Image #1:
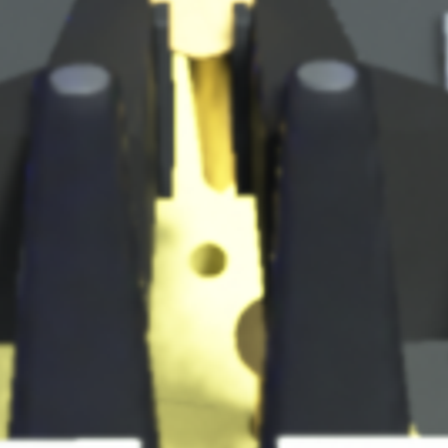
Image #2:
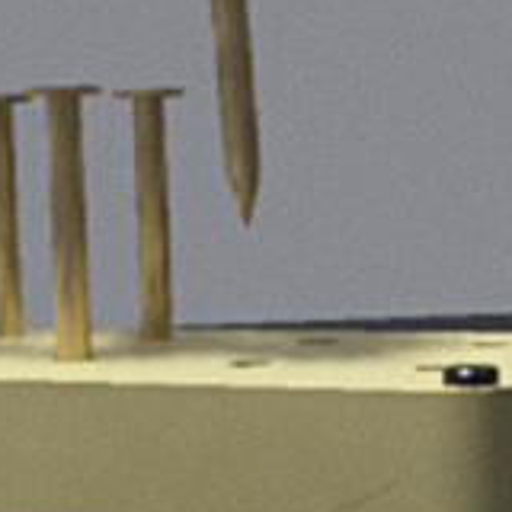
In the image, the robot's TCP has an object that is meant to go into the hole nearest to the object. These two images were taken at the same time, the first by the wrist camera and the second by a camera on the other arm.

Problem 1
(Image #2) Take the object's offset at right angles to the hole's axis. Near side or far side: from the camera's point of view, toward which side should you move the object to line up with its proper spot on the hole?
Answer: Far side
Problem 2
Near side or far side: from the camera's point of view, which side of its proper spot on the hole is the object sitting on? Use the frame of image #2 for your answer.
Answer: Near side
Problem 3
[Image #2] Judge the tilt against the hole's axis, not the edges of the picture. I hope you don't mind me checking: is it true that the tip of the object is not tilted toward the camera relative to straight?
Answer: No
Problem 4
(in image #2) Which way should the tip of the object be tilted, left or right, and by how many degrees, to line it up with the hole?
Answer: Left, 3 degrees
